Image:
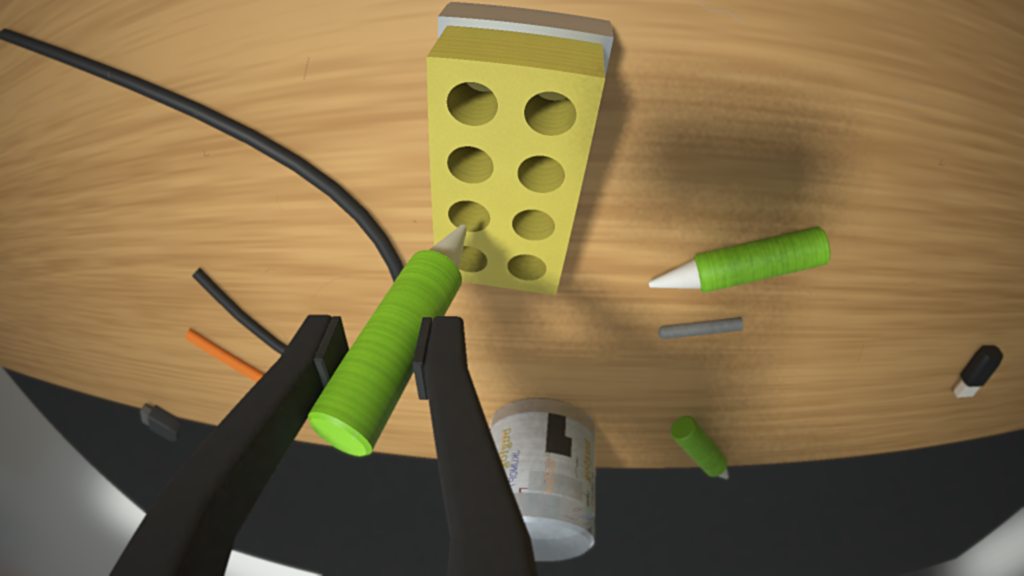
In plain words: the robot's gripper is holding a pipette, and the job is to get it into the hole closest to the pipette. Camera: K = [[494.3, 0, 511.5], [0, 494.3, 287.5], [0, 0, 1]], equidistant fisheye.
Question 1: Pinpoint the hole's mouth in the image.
(469, 216)

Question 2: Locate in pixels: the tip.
(463, 227)

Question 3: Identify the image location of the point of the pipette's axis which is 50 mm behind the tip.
(386, 353)

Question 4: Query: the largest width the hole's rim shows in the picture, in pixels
43 px

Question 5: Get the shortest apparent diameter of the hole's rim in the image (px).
31 px

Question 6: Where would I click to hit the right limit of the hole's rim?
(489, 222)

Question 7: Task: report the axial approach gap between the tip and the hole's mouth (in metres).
0.0080 m

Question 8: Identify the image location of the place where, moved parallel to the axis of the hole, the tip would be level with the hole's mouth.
(468, 210)

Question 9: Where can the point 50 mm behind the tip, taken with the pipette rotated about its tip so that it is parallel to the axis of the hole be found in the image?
(426, 374)

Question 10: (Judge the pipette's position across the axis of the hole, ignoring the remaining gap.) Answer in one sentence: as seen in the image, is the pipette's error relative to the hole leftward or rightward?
Its error is leftward.

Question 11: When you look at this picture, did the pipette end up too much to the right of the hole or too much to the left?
left

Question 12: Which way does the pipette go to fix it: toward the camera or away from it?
Away from the camera, 2.6 mm.

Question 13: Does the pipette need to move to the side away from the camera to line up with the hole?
Yes

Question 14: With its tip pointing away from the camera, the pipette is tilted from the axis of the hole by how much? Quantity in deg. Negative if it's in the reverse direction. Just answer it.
+4

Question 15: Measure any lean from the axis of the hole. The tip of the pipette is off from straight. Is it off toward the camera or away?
away

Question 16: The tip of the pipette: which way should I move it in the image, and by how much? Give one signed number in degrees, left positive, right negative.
12°

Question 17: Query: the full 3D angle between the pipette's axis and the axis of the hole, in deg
12°
